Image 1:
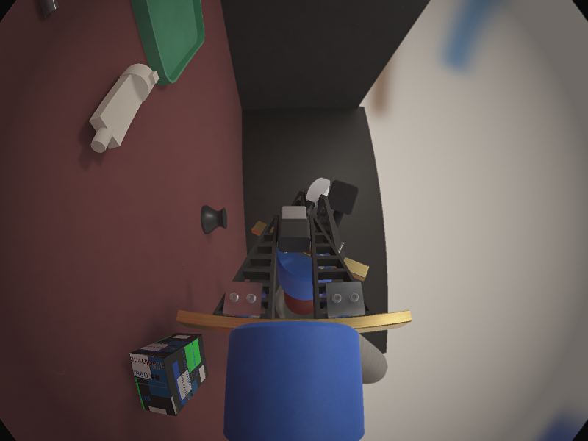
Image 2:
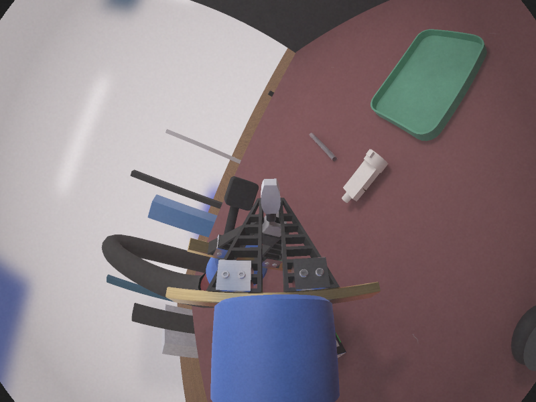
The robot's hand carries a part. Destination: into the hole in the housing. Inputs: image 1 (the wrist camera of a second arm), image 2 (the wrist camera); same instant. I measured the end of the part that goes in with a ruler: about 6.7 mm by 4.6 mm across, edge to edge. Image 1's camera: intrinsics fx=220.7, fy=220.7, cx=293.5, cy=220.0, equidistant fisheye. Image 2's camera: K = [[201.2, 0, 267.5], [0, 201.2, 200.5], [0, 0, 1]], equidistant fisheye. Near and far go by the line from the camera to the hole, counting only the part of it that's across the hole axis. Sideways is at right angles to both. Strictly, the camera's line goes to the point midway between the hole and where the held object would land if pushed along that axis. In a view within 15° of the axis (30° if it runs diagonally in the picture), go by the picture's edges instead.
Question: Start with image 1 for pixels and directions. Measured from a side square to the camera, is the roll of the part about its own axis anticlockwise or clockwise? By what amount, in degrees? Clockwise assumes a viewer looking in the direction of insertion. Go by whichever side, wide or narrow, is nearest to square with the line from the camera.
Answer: Unclear from this view: somewhere between 26° clockwise and 7° anticlockwise. A closer look or another angle would help.

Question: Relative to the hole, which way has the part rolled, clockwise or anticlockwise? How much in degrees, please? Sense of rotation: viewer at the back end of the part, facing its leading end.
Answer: Can't tell exactly from this view: probably between 20° clockwise and 12° anticlockwise. A closer look or another angle would help.

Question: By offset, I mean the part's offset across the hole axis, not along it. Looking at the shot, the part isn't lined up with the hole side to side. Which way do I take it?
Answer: Left

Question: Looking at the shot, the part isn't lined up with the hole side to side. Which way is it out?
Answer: Right

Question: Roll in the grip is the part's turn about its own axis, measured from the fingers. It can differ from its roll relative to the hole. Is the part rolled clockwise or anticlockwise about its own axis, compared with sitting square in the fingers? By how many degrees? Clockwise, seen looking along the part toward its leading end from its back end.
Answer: Hard to tell from this view: somewhere between 4° clockwise and 28° anticlockwise. A closer look or another angle would help.

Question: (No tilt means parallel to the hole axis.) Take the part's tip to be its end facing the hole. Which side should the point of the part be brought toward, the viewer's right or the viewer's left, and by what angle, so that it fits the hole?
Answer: The viewer's right, 28°

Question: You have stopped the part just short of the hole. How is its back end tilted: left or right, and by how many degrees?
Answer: Right, 28°

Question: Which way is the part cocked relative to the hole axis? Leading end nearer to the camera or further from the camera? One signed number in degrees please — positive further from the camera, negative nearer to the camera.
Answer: -3

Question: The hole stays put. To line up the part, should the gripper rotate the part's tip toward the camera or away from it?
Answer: Rotate the tip 3° away from the camera.
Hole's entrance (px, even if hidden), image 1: (293, 212)
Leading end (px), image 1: (304, 213)
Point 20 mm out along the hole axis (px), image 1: (293, 190)
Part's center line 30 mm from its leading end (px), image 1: (322, 186)
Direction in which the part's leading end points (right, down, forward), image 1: [-0.46, 0.67, -0.58]
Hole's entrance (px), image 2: (278, 220)
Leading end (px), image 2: (271, 219)
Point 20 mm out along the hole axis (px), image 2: (292, 203)
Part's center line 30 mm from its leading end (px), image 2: (270, 189)
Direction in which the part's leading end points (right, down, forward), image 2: [0.03, 0.64, 0.77]
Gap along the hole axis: 1.5 mm
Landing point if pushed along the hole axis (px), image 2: (270, 220)
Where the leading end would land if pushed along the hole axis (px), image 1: (304, 215)
